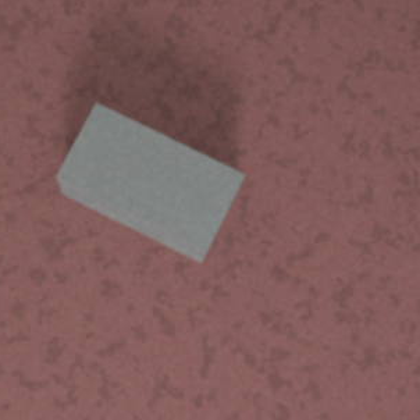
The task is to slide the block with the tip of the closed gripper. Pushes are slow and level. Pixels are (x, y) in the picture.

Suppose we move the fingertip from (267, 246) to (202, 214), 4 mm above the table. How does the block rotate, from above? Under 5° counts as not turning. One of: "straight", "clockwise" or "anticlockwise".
straight
